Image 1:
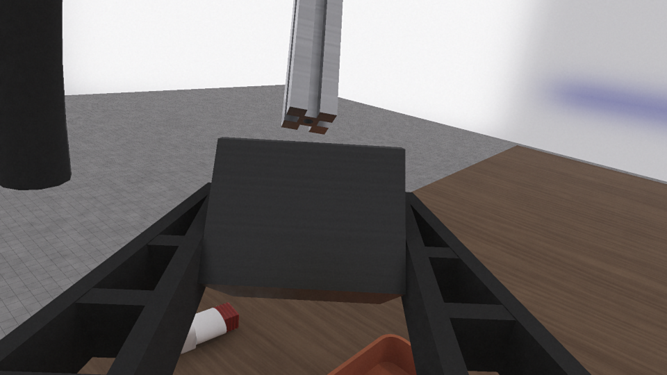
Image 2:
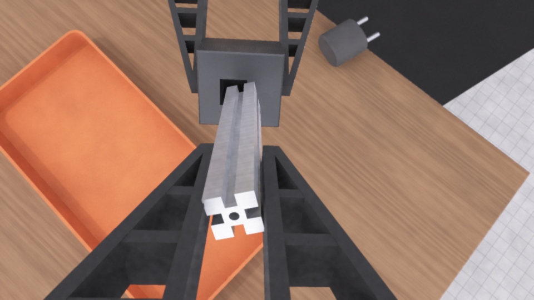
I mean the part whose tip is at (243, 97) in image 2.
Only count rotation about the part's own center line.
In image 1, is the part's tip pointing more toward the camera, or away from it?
toward
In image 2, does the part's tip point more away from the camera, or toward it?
away
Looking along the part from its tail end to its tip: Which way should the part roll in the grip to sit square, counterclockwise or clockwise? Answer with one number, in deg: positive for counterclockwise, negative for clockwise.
-15
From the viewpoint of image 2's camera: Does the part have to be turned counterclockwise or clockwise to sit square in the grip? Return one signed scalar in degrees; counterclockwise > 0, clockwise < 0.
-15
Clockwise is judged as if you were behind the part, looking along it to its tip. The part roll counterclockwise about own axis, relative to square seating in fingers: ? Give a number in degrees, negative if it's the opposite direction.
15
